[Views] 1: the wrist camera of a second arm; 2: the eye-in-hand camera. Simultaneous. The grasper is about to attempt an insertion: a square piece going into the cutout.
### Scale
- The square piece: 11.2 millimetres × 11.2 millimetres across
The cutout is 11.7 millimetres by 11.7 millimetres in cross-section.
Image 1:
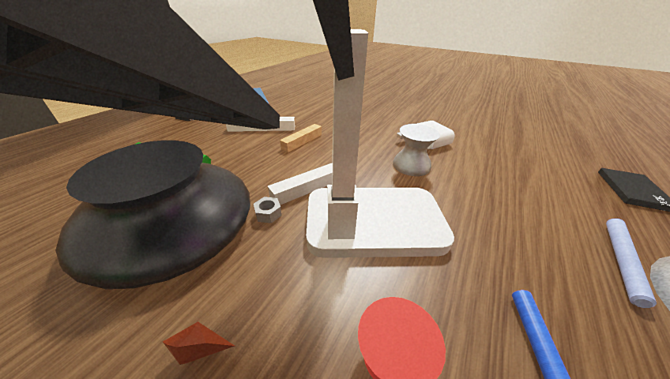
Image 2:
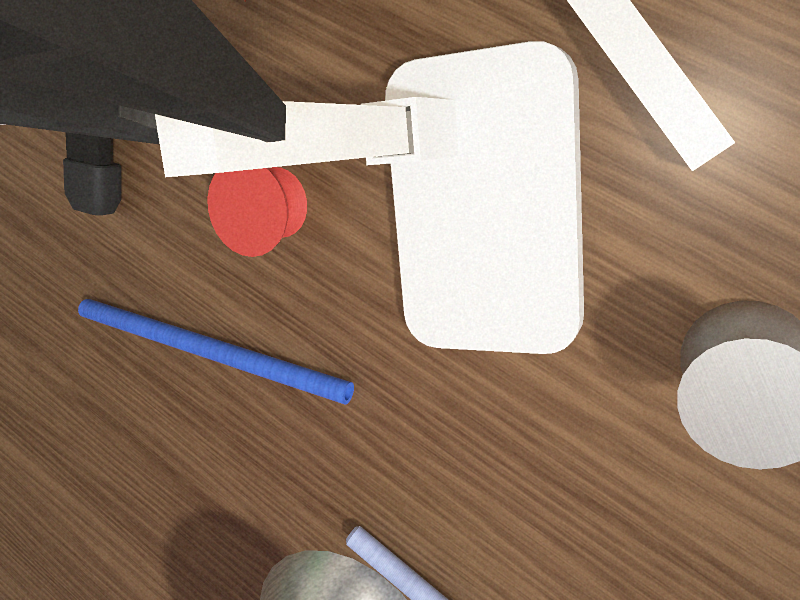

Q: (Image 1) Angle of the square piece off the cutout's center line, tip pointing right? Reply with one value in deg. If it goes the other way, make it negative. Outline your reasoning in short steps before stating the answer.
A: Tip at (342, 190)
50 mm back along its center line: (347, 94)
If it were straight, that would be at (347, 94)
The difference has a component of 0.0 px left
At about 2.45 px/mm, that's 0.0 / 2.45 = 0.0 mm
Its back end leans asin(0.0 / 50) = 0° that way
Answer: 0
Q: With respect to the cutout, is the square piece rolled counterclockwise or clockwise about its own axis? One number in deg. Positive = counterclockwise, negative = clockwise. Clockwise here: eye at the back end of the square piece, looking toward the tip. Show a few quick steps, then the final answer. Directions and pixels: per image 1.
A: Across its tip, its midline runs from (332, 190) to (353, 190)
Matched to the cutout, that would run from (332, 190) to (353, 190)
So it's rolled about 0°
Answer: 0
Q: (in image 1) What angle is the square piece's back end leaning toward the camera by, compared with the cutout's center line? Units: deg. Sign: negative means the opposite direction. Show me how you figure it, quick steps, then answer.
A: Tip at (342, 190)
50 mm back along its center line: (347, 94)
If it were straight, that would be at (347, 94)
The difference has a component of 0.2 px away from the camera
At about 0.76 px/mm, that's 0.2 / 0.76 = 0.3 mm
Its back end leans asin(0.3 / 50) = 0° that way
Answer: 0
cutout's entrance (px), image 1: (342, 193)
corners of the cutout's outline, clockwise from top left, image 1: (331, 186), (352, 186), (354, 200), (331, 200)
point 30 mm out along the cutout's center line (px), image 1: (345, 142)
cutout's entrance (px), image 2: (390, 132)
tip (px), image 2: (387, 132)
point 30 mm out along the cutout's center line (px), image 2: (329, 134)
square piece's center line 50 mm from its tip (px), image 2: (269, 136)
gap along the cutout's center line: 1.8 mm
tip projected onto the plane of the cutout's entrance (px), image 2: (390, 132)
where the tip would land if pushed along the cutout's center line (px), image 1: (342, 193)
